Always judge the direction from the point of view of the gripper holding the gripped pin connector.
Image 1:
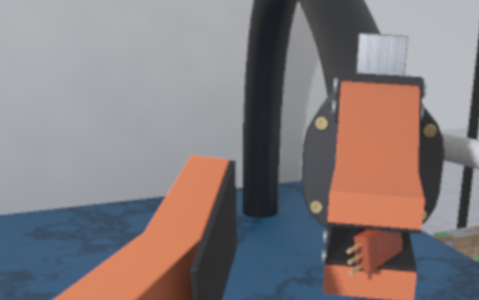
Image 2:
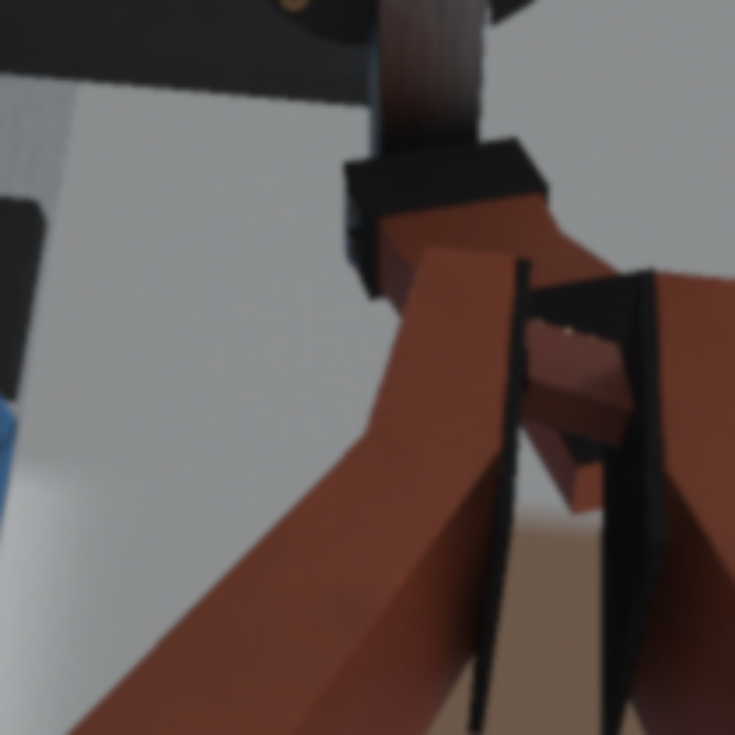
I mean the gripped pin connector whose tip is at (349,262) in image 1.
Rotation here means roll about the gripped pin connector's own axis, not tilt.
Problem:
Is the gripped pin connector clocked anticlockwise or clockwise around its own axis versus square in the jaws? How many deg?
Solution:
Clockwise, 10 deg
